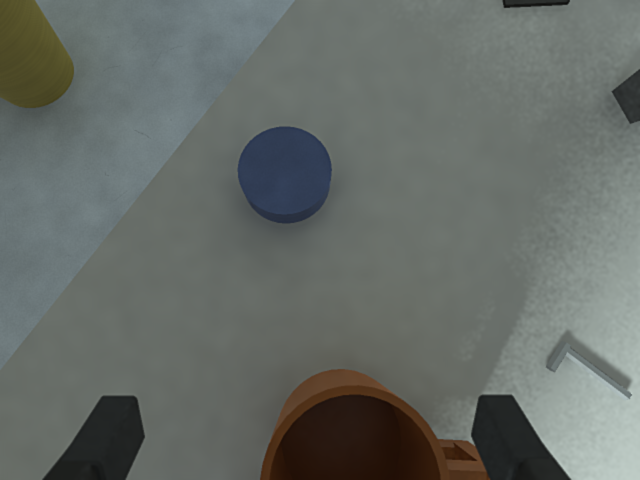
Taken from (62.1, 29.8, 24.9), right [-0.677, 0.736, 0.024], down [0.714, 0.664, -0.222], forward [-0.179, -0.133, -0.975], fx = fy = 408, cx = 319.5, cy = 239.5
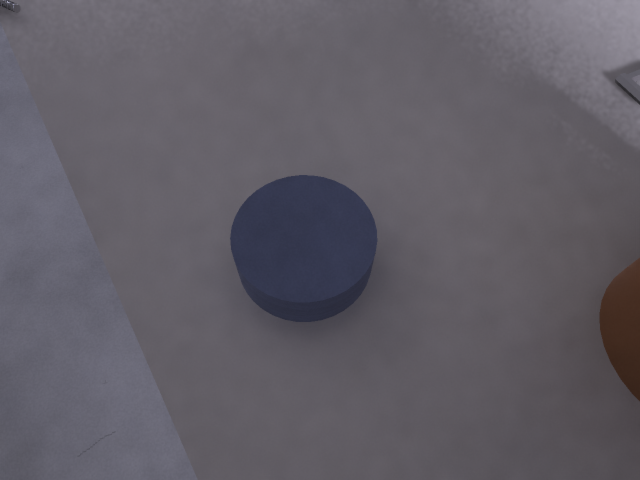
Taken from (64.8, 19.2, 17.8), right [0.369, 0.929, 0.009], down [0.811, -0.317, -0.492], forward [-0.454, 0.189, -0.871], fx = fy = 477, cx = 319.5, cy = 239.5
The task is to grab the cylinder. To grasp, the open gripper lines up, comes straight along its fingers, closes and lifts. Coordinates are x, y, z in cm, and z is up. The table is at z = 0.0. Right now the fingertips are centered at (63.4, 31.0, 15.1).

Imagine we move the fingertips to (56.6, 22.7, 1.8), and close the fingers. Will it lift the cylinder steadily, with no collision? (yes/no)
yes

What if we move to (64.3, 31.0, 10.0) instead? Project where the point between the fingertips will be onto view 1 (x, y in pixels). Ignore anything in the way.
(292, 405)

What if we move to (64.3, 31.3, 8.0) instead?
(300, 402)

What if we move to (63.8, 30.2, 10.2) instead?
(283, 378)
